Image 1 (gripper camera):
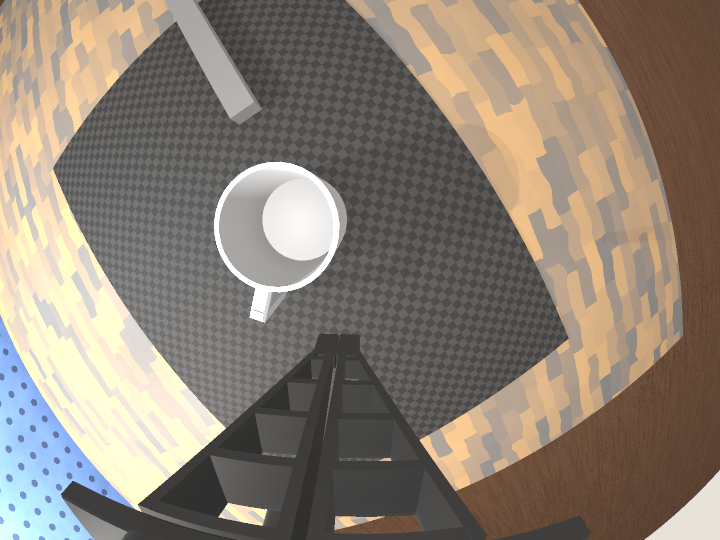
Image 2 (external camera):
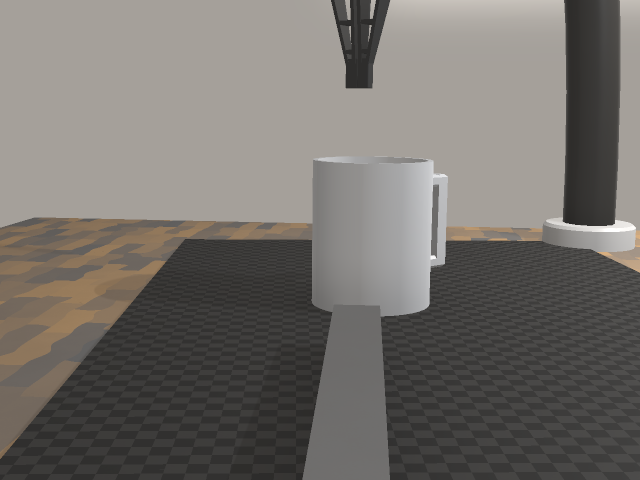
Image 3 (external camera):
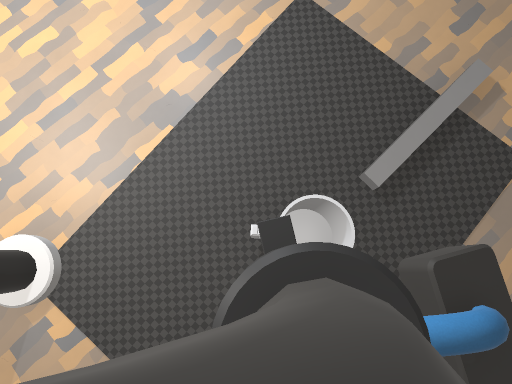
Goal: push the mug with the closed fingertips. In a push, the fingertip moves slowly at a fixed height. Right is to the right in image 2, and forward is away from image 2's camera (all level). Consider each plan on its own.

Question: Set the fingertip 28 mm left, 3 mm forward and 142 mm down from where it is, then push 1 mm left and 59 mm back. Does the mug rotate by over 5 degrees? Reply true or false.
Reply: true

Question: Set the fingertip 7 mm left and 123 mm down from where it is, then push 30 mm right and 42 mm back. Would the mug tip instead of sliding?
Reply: No

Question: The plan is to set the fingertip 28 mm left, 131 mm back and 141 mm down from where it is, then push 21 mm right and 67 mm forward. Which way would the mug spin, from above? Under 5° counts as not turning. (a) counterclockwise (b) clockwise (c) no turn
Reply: b

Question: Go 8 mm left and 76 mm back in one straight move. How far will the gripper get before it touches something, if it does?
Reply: All the way

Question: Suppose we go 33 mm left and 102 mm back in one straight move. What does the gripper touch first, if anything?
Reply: Nothing
